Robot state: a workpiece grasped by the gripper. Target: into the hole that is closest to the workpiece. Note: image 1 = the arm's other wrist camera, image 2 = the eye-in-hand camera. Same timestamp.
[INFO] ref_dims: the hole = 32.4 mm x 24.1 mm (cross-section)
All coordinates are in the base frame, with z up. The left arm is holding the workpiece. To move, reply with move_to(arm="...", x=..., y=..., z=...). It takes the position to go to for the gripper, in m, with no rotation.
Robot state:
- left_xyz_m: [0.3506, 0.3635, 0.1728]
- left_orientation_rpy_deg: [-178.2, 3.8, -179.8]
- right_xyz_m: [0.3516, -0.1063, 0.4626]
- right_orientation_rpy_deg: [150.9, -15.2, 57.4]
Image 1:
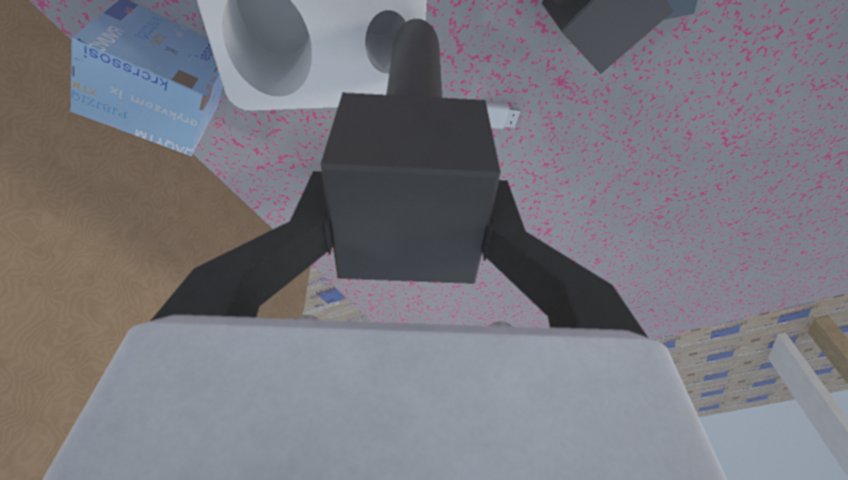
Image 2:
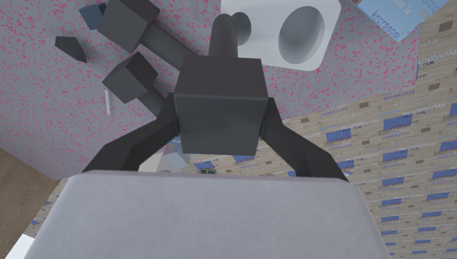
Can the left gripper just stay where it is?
move_to(arm="left", x=0.3506, y=0.3635, z=0.1728)
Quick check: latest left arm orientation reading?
[-178.2, 3.8, -179.8]
